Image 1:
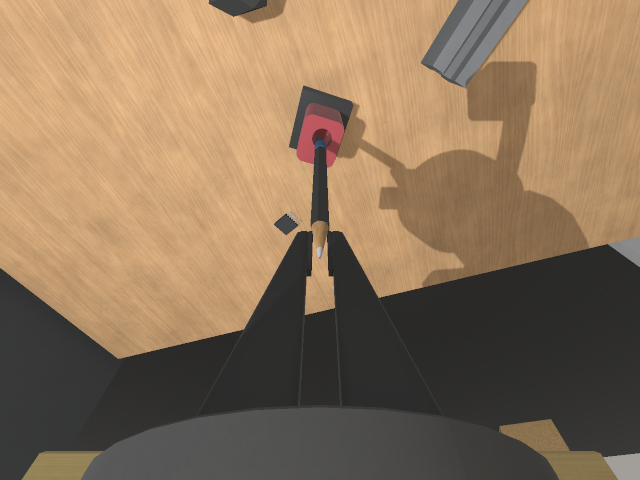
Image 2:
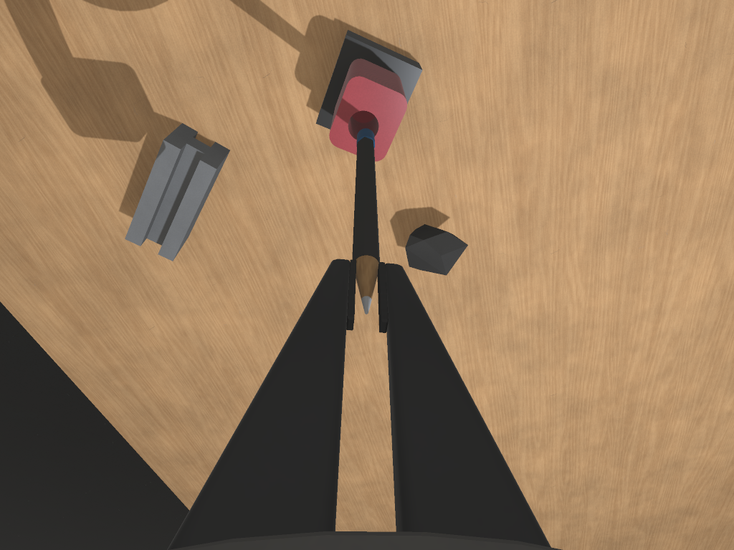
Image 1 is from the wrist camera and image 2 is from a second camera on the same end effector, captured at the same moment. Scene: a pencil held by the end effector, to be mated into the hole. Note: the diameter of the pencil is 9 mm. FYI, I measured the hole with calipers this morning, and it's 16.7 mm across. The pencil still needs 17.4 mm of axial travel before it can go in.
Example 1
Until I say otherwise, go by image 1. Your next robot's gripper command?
It's lined up and straight, so slide it straight in.
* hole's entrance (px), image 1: (322, 138)
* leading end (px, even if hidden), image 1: (320, 145)
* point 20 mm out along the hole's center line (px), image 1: (322, 146)
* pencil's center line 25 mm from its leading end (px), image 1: (320, 156)
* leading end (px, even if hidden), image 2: (365, 136)
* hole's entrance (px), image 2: (363, 126)
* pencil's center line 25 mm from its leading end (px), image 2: (365, 153)
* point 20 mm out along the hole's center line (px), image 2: (363, 138)
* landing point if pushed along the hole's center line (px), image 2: (365, 126)
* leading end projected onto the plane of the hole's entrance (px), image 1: (320, 139)
